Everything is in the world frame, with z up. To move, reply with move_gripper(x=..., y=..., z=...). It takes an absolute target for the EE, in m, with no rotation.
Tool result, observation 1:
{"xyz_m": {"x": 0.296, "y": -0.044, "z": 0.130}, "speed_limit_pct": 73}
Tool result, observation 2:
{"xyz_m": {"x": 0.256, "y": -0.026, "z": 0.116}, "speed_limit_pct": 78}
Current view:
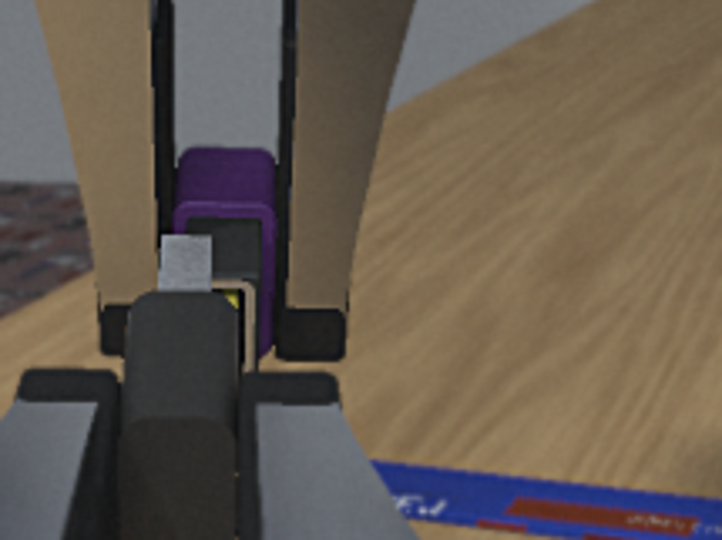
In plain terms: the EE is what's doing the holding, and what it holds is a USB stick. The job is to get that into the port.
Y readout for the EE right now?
-0.026 m
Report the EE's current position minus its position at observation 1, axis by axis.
{"x": -0.040, "y": 0.018, "z": -0.014}
